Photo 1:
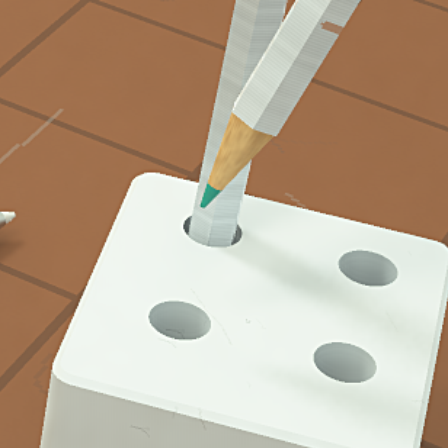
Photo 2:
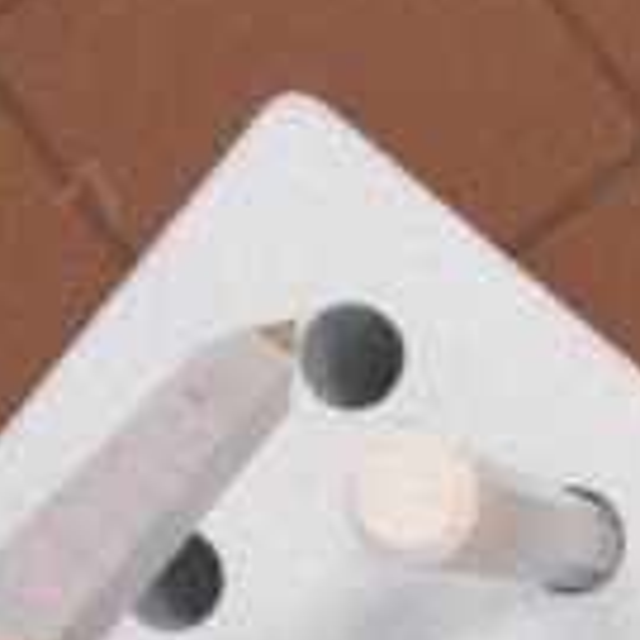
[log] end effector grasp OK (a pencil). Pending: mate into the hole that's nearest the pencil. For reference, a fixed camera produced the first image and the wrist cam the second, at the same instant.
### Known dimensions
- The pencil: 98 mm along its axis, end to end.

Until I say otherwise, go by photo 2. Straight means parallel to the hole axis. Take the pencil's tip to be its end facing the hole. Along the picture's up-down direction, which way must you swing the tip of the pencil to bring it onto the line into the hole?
Downward
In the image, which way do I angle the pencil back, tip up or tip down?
Tip down
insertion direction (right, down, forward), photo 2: [0.01, -0.04, 1.00]
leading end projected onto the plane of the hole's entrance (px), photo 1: [178, 322]
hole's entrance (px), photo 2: [351, 356]
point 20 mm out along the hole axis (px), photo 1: [206, 193]
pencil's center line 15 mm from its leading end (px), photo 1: [263, 105]
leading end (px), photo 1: [202, 206]
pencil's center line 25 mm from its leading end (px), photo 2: [196, 432]
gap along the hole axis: 18.3 mm
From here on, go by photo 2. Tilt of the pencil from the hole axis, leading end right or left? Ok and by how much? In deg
2° right
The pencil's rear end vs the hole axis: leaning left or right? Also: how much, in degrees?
2° left
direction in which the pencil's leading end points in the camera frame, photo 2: [0.03, -0.40, 0.92]
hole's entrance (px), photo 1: [179, 320]
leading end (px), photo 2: [292, 324]
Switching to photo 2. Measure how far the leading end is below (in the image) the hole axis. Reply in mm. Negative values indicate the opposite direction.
-0.4
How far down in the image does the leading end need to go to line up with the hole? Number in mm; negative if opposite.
0.4
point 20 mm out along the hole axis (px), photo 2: [291, 327]
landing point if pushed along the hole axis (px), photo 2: [347, 351]
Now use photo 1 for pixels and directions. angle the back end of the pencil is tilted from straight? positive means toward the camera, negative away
-11°
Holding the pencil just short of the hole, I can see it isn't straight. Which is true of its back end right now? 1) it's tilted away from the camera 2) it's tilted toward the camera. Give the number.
1
